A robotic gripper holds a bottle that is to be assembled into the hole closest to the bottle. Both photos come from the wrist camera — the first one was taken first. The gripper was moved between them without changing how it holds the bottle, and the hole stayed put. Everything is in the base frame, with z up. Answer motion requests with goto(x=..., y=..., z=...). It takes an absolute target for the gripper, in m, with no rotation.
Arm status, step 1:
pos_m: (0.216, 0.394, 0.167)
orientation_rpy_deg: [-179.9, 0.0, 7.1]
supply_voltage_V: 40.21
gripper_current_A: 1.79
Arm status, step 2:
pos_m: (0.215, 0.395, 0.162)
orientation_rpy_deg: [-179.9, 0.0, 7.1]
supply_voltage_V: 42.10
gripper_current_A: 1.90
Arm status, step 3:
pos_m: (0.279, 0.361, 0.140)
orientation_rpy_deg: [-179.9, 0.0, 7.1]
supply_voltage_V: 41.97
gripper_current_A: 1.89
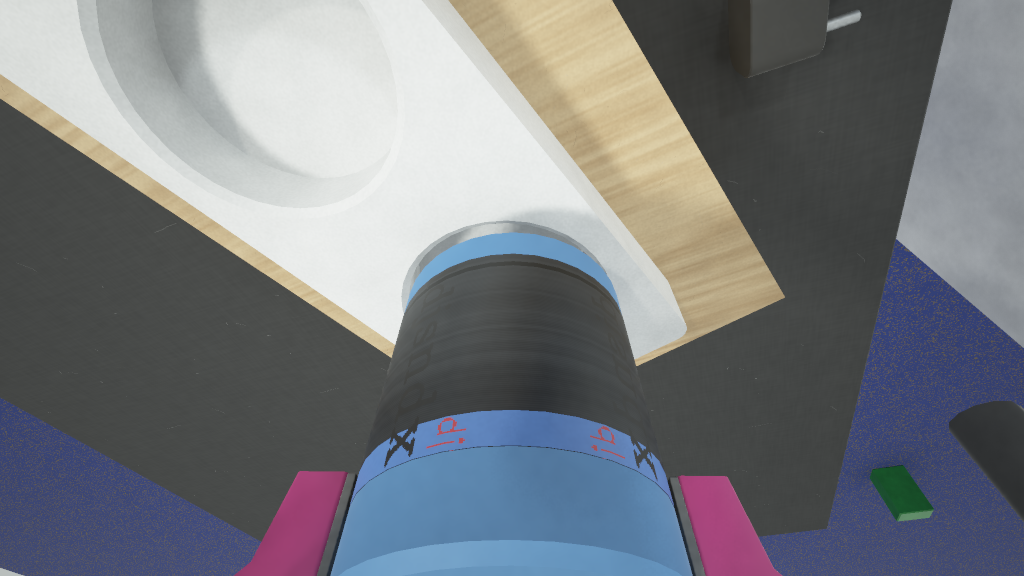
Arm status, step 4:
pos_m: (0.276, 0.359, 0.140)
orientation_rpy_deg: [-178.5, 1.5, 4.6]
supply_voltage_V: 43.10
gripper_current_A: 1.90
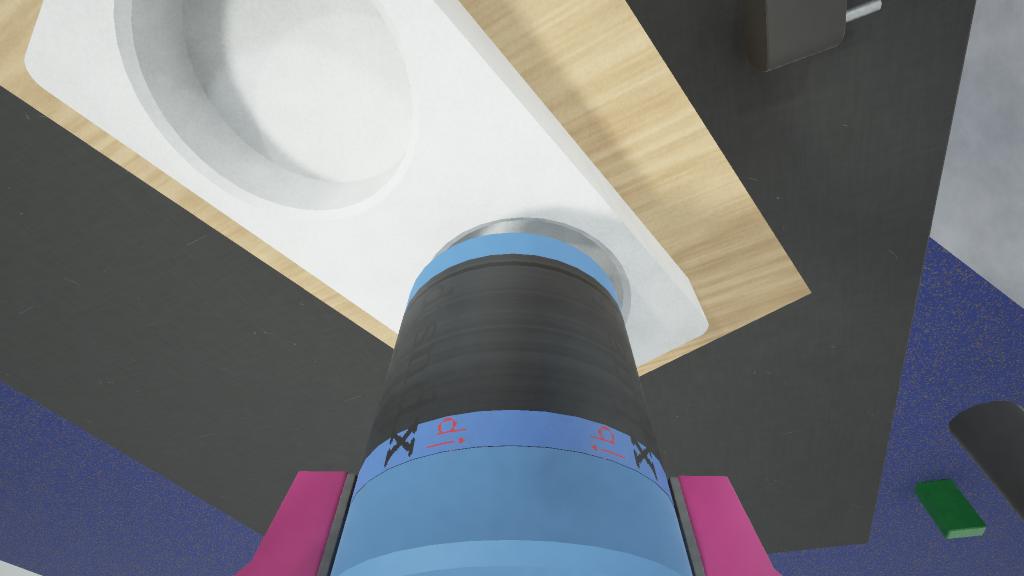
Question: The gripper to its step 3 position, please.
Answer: goto(x=0.279, y=0.361, z=0.140)
